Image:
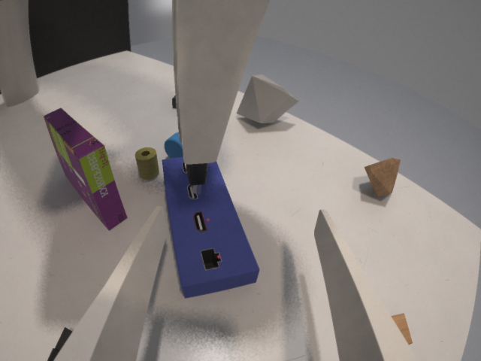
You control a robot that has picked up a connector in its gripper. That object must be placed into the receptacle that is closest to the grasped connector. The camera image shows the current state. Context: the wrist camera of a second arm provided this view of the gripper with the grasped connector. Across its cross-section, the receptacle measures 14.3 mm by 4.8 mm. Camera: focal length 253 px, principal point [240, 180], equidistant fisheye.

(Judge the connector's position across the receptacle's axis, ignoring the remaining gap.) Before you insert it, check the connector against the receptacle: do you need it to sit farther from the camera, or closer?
Farther
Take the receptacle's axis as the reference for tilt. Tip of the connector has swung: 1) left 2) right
1
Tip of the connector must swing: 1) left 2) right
2
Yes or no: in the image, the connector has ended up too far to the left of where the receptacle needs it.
No
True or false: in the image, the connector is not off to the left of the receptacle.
True
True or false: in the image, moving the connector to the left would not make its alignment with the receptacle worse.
True
